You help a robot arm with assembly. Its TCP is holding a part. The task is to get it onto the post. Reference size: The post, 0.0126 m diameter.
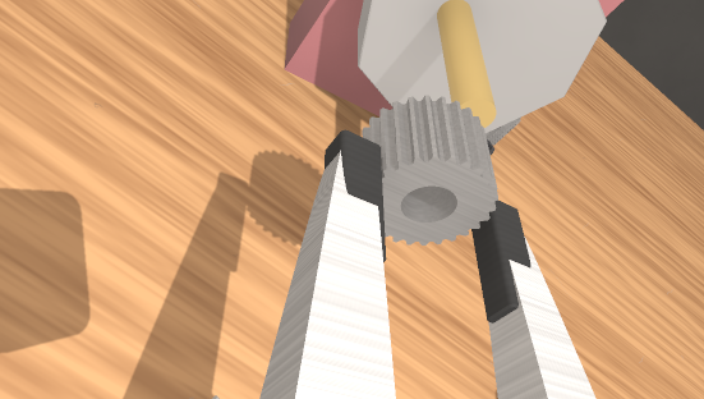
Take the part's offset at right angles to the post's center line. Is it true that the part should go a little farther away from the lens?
Yes
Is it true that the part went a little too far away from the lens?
No
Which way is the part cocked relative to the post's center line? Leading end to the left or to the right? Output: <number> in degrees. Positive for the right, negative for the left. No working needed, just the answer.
0
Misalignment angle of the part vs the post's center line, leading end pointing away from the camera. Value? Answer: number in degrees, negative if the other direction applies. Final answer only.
0
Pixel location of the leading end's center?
[421, 144]
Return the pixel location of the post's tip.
[475, 115]
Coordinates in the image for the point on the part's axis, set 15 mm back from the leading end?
[427, 189]
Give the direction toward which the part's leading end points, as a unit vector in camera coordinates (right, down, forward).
[-0.03, -0.76, 0.64]
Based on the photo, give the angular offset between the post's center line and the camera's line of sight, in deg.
43°
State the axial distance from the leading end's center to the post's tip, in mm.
25 mm
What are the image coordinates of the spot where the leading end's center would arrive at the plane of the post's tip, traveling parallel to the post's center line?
[415, 83]
